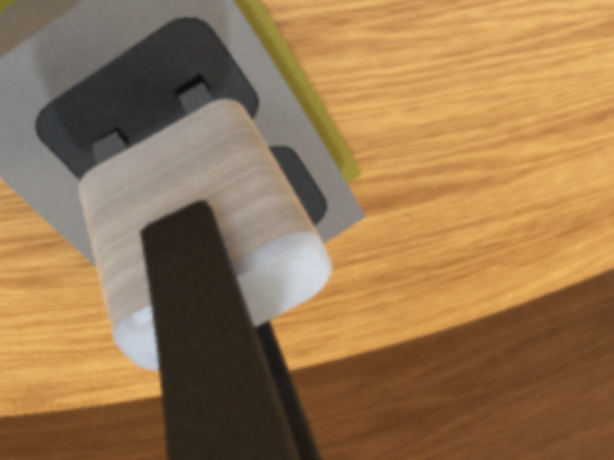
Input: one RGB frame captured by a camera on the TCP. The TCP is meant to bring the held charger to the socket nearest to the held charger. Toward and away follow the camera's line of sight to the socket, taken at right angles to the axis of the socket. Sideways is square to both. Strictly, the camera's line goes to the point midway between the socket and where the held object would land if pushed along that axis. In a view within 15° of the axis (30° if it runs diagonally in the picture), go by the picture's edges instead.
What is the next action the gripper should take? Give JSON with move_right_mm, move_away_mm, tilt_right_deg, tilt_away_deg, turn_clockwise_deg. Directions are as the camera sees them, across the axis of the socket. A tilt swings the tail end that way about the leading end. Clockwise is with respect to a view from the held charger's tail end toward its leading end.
{"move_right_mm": 0.2, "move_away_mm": 0.0, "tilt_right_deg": -2, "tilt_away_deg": 1, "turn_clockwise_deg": -6}

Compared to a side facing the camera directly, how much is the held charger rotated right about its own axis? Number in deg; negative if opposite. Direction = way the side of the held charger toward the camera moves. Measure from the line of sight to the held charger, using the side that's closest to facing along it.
-7

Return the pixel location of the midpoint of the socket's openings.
(150, 117)

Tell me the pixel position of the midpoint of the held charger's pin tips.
(150, 118)

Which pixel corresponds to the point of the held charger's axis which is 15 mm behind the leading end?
(167, 159)

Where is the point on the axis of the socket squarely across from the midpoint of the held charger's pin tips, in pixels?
(151, 118)

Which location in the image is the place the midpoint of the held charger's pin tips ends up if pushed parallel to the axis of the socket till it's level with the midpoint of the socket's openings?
(149, 117)

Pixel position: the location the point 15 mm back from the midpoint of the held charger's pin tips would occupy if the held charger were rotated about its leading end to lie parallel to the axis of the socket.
(165, 161)
